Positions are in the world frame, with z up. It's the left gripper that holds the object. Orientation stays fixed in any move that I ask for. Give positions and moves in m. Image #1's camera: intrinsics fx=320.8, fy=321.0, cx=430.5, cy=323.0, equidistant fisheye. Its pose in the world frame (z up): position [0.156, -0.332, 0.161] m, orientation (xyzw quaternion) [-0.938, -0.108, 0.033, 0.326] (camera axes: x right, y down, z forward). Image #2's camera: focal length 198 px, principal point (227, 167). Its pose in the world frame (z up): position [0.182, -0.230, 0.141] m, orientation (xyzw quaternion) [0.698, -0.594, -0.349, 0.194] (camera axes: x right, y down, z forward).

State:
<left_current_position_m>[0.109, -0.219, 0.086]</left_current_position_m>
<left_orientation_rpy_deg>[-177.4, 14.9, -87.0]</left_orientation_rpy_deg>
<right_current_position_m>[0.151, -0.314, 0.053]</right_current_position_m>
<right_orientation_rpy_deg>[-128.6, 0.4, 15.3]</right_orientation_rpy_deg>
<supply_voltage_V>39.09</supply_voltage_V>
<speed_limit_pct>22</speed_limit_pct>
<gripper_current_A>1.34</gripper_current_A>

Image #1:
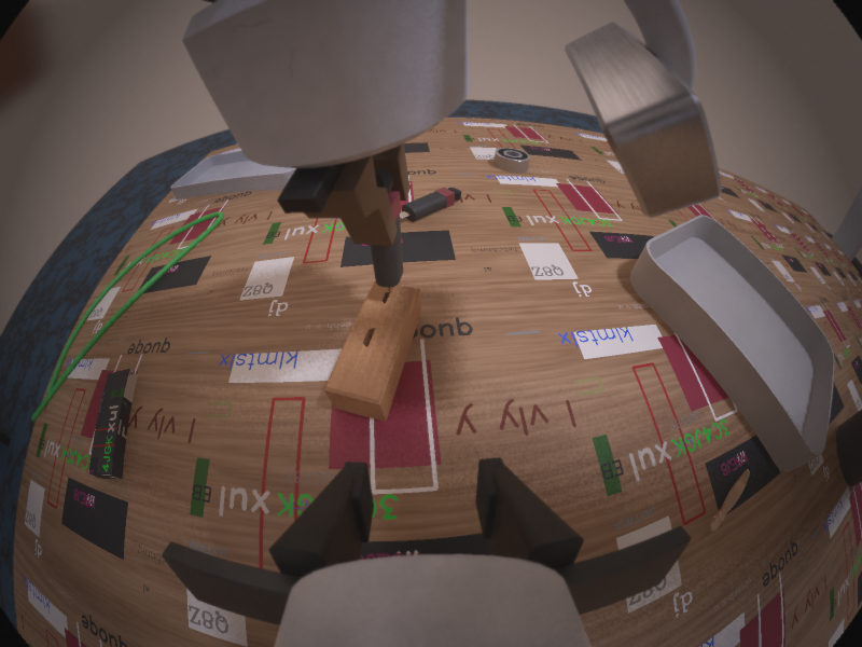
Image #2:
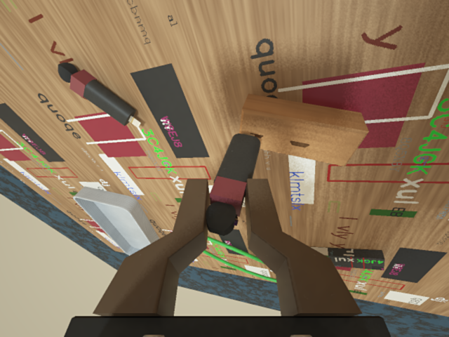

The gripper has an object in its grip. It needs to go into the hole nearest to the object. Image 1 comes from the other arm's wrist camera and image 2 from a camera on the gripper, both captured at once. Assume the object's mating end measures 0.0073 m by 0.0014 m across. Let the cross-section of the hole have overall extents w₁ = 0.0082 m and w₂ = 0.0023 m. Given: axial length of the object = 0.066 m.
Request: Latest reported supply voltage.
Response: 39.09 V
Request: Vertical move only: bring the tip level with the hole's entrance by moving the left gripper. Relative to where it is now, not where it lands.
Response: [0.000, 0.000, -0.003]
